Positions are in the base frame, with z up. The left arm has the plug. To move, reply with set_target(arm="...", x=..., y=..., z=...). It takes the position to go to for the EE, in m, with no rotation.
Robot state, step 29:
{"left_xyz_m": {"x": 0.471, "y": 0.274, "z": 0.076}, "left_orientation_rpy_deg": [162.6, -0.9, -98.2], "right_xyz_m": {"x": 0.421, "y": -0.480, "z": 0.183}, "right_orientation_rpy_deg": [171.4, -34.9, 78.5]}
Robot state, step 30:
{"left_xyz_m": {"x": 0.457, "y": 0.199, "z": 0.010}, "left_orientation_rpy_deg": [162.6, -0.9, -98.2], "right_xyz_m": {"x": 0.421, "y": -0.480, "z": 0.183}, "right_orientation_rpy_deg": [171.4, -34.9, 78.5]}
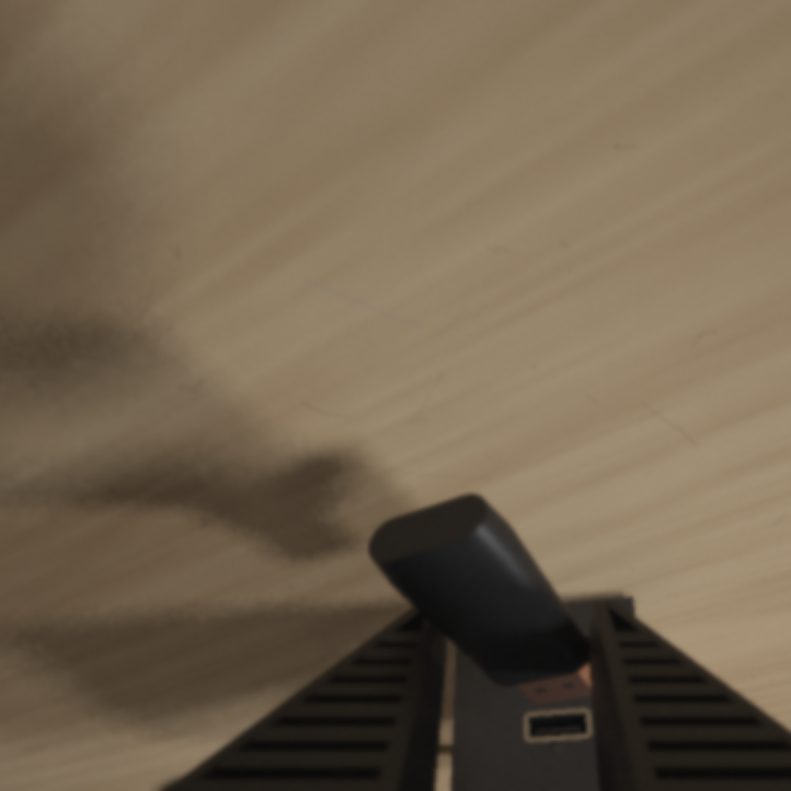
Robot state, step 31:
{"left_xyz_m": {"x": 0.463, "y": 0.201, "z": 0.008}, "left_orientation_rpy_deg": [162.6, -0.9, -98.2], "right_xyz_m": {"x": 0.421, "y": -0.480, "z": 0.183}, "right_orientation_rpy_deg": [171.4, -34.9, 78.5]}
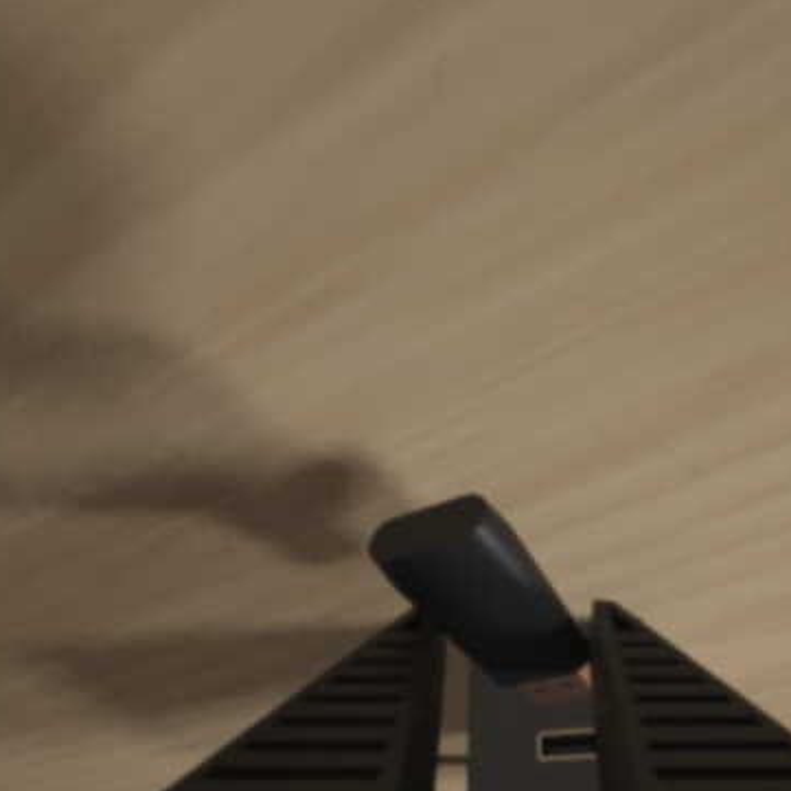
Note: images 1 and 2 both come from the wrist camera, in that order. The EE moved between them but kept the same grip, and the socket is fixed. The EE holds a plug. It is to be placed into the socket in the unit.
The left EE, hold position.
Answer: set_target(arm="left", x=0.463, y=0.201, z=0.008)
